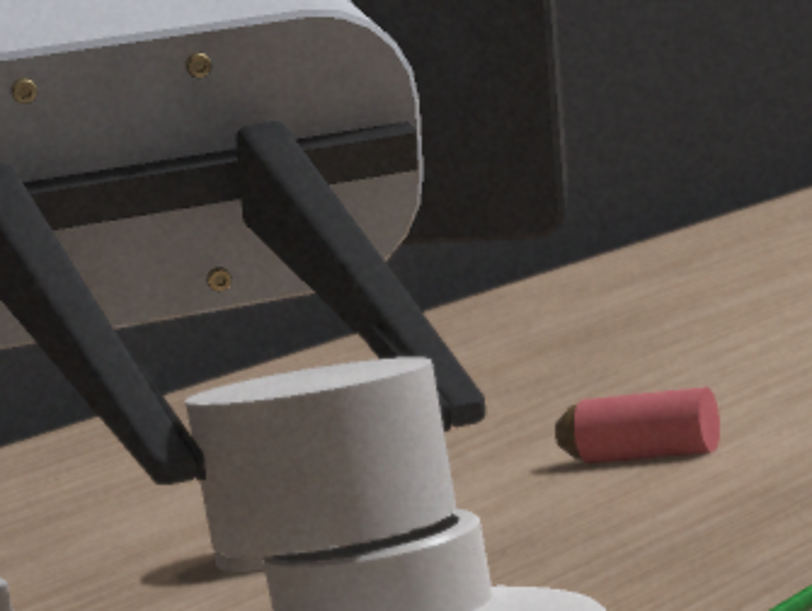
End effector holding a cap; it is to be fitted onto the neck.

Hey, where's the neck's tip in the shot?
(370, 533)
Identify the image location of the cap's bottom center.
(335, 529)
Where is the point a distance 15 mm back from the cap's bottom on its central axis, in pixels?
(319, 439)
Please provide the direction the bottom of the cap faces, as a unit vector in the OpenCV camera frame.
[0.15, 0.97, 0.19]
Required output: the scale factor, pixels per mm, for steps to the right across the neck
6.2
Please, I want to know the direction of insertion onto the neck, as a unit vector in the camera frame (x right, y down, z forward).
[0.15, 0.96, 0.23]
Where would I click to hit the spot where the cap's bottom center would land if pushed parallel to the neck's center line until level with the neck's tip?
(336, 536)
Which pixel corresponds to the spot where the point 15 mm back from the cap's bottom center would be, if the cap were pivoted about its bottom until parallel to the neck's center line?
(319, 440)
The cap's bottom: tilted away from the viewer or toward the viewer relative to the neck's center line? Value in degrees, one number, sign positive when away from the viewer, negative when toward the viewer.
-2
